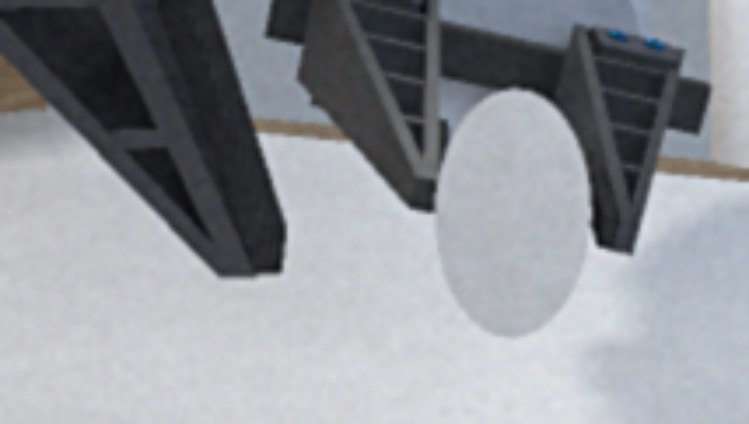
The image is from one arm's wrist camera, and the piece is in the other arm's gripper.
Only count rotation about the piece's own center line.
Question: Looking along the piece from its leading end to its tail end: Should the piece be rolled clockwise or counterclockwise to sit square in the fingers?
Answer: clockwise
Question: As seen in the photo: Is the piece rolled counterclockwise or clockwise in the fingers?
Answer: counterclockwise
